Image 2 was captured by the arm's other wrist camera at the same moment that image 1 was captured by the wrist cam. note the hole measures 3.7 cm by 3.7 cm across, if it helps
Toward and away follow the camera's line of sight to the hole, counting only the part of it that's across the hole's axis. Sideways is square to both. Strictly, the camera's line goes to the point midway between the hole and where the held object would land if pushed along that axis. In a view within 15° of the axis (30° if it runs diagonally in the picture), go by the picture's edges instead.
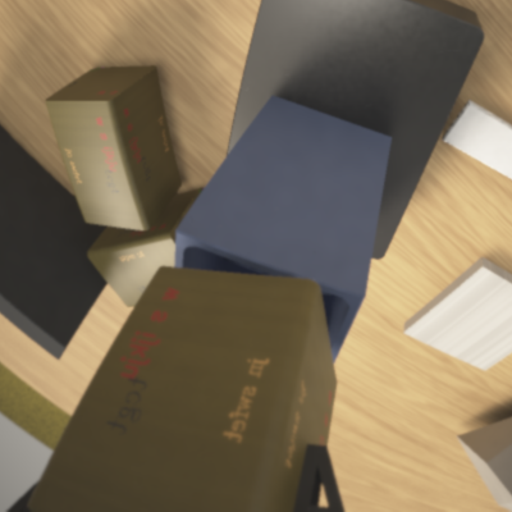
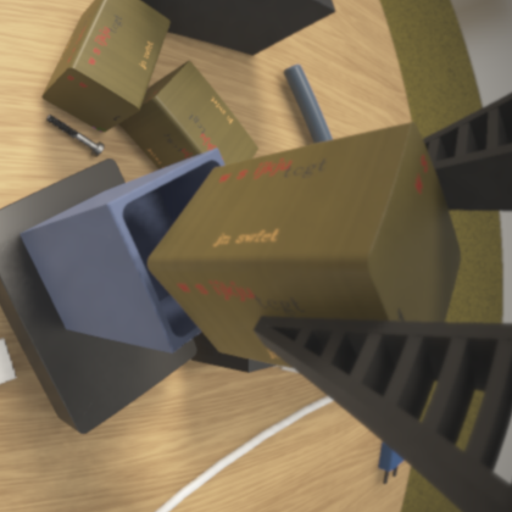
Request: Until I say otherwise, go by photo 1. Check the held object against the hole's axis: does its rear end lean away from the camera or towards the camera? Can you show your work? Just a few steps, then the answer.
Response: Leading end at (249, 333)
30 mm back along its center line: (208, 454)
If it were straight, that would be at (208, 456)
The difference has a component of 2.4 px towards the camera
At about 1.76 px/mm, that's 2.4 / 1.76 = 1.4 mm
Its rear end leans asin(1.4 / 30) = 3° that way, so its leading end points away from the camera
Answer: Towards
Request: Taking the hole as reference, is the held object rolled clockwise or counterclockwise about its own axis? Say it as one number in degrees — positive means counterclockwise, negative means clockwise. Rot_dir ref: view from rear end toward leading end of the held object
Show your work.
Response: Across its leading end, its midline runs from (178, 324) to (329, 340)
Matched to the hole, that would run from (174, 305) to (327, 358)
So it's rolled about 21° counterclockwise
Answer: +21
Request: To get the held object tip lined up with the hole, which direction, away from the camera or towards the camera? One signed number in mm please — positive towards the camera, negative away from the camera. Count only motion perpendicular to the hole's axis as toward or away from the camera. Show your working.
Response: Photo 1: leading end at (249, 333), hole at (255, 324)
Photo 2: leading end at (222, 260), hole at (200, 244)
Let g be the gap along the axis, d the offset away from photo 1's camera, and s the offset to the right in photo 1
s ≈ -0.4 mm
In photo 1 it looks 2.3 mm out along the axis: 0.81 g + 0.59 d = 2.3
In photo 2 it looks 4.5 mm across the axis (down is positive): -0.96 d + 0.28 s = 4.5
Solving: g = 6.3 mm, d = -4.8 mm
Answer: -4.8
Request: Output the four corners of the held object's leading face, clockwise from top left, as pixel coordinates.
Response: (154, 264), (319, 278), (338, 388), (200, 372)
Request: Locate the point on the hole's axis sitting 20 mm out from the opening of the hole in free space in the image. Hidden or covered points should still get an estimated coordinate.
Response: (230, 396)
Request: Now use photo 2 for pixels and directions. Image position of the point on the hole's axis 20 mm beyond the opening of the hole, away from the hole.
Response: (254, 238)
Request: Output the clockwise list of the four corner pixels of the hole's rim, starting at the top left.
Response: (117, 208), (216, 156), (263, 274), (176, 342)
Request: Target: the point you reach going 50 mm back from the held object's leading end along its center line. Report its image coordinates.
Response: (403, 259)
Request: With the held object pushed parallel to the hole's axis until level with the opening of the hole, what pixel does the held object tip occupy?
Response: (206, 261)
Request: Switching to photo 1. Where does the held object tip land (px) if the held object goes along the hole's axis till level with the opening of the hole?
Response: (257, 312)
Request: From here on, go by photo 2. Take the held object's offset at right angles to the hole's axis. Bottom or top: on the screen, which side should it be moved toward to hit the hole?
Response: top
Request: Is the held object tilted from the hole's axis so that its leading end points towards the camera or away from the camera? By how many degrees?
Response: Towards, 1°
